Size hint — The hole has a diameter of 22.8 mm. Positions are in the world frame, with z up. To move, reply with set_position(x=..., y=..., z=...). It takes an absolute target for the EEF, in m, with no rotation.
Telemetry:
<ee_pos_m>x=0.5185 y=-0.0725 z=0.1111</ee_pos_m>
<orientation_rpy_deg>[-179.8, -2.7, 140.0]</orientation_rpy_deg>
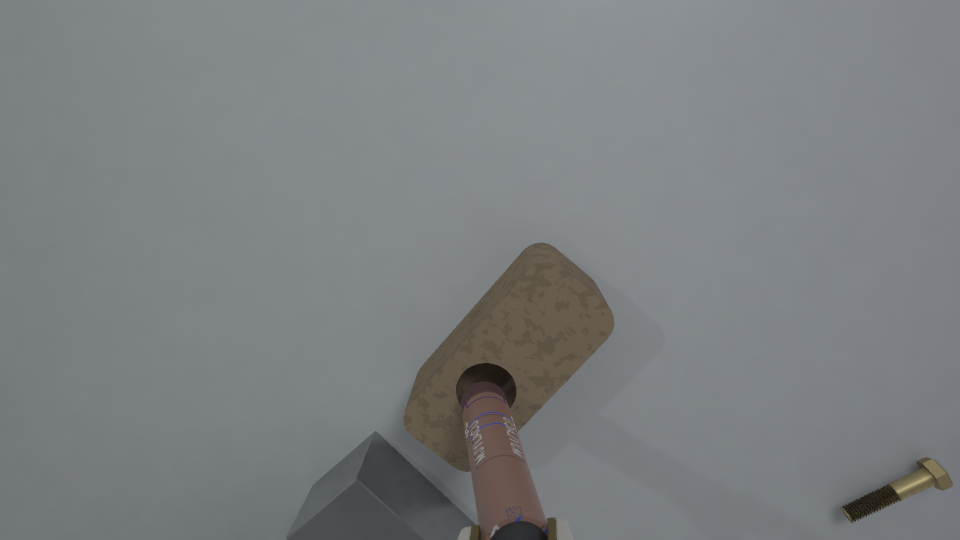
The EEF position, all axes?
x=0.5185 y=-0.0725 z=0.1111

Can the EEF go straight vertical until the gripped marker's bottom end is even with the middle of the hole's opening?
set_position(x=0.5185, y=-0.0725, z=0.1099)
